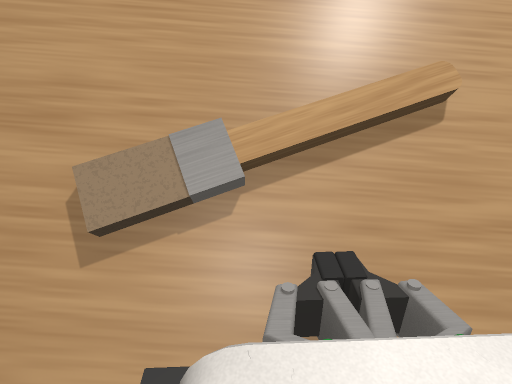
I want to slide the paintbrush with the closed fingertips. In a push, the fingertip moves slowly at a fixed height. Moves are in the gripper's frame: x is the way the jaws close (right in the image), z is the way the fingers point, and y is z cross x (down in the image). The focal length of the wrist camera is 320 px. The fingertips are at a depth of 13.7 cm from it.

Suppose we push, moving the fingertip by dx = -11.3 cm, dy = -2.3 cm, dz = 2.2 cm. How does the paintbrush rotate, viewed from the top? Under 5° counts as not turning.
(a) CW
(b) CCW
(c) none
a

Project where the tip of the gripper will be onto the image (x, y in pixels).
(71, 203)

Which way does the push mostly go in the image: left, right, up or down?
left

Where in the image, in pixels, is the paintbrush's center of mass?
(258, 143)

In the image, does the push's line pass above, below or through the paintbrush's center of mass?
Below it

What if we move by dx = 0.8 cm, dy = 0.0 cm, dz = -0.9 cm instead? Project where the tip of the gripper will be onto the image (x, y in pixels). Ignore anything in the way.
(355, 284)

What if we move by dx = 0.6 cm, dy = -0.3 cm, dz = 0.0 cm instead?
(345, 264)
